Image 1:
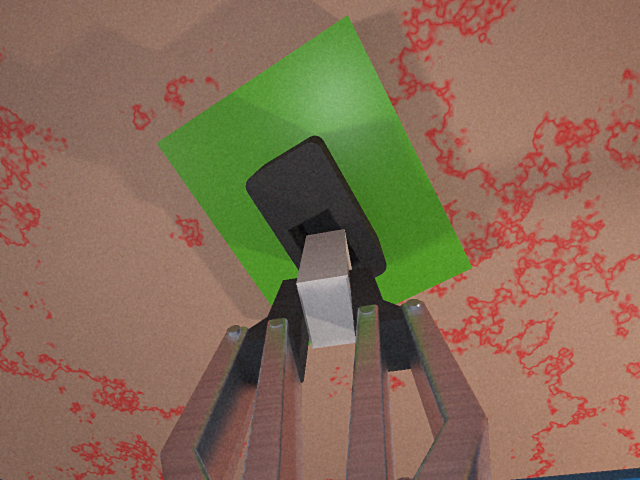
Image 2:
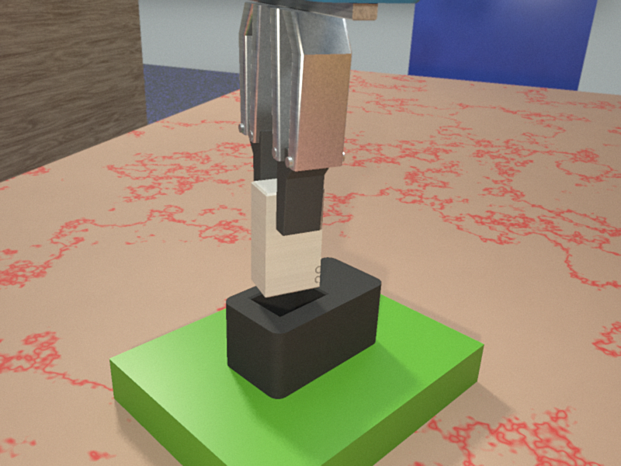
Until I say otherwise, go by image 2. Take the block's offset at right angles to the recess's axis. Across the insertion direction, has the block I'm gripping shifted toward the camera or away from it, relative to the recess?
It has shifted toward the camera.
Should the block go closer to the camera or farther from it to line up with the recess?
Farther
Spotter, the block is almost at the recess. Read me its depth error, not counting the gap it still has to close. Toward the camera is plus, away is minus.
+4.3 mm
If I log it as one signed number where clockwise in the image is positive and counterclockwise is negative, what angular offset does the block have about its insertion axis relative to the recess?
19°
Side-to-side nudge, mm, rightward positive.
2.2 mm
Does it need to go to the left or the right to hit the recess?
right
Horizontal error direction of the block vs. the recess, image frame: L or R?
L
